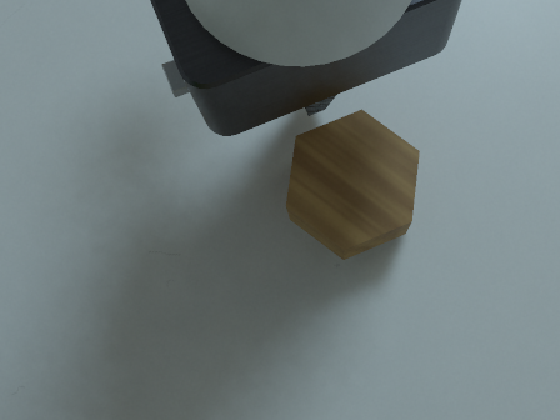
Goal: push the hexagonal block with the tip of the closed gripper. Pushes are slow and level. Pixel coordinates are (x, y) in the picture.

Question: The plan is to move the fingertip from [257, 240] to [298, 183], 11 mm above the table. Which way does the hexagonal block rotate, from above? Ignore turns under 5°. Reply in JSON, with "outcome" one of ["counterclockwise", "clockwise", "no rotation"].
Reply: {"outcome": "clockwise"}
